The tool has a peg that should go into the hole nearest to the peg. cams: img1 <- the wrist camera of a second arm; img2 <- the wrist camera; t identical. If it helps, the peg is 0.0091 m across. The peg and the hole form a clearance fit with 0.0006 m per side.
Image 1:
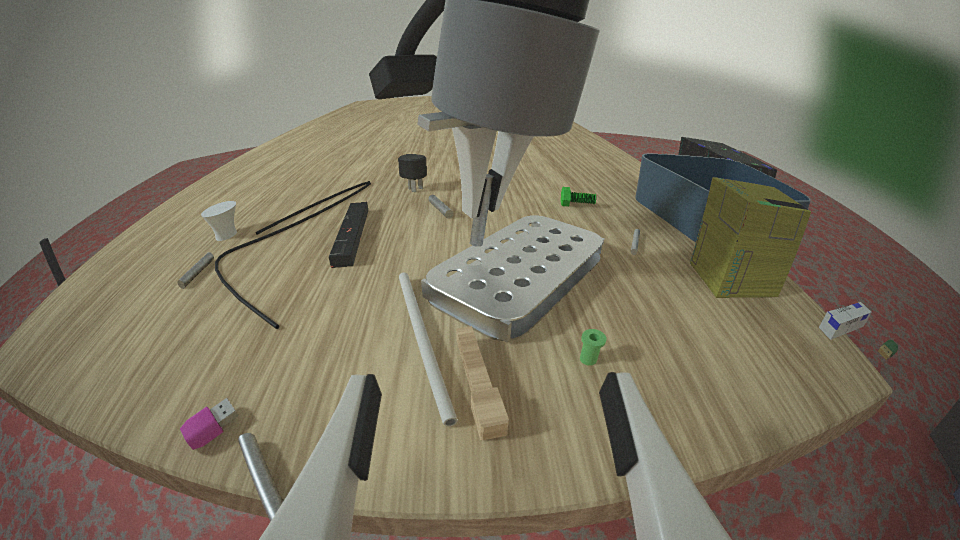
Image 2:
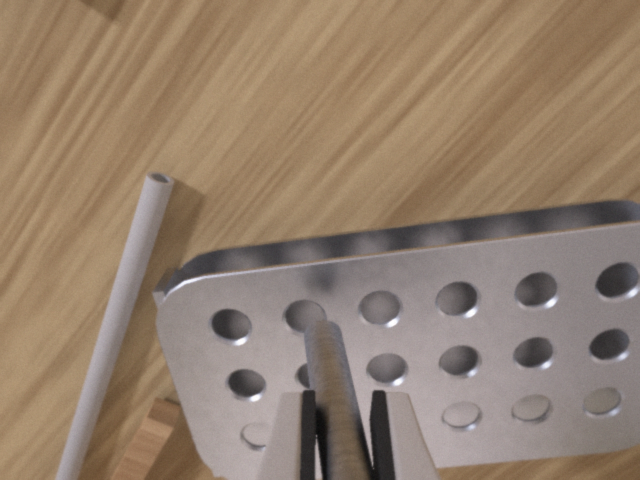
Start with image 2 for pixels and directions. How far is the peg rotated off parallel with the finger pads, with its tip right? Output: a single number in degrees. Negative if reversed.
-6

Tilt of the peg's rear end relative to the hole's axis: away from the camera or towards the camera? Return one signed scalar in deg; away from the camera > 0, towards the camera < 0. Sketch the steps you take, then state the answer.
If it were straight, the peg would be seen about 36° from end-on
It's seen about 40° from end-on
Its rear end leans 40 - 36 = 4° away from the camera, so its tip points towards the camera
Final answer: 4

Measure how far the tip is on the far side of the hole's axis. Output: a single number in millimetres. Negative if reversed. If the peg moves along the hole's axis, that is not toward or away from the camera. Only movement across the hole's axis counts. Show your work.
Image 2: tip at x=322, y=335, hole at x=304, y=318
Image 1: tip at x=476, y=243, hole at x=473, y=261
Let g be the gap along the axis, d the offset away from image 2's camera, and s the offset to the right in image 2
s ≈ 4.7 mm
In image 2 it looks 3.6 mm out along the axis: 0.57 g + 0.82 d - 0.03 s = 3.6
In image 1 it looks 12.0 mm out along the axis: 0.86 g - 0.39 d + 0.32 s = 12.0
Solving: g = 10.9 mm, d = -3.0 mm
Final answer: -3.0

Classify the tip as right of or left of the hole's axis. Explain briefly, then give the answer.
Tip at x=322, y=335, hole at x=304, y=318
Gap along the axis ≈ 10.8 mm
Pushed straight in, it lands at x=323, y=310
Its miss has a component of 18.1 px right
Scale that way ≈ 3.86 px/mm
Offset = 18.1 / 3.86 = 4.7 mm
Final answer: Right

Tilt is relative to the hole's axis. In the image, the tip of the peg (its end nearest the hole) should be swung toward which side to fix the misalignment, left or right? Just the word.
right
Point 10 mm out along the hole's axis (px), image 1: x=473, y=248
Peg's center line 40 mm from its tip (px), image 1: x=484, y=187
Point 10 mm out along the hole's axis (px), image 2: x=302, y=342
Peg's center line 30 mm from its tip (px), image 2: x=341, y=440
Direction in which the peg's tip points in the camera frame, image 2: [-0.11, -0.48, 0.87]
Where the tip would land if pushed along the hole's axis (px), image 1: x=476, y=257

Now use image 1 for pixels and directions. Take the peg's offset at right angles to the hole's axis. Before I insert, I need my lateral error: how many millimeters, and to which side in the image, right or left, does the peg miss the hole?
1.7 mm, right

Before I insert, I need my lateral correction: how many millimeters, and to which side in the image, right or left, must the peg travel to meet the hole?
1.7 mm, left
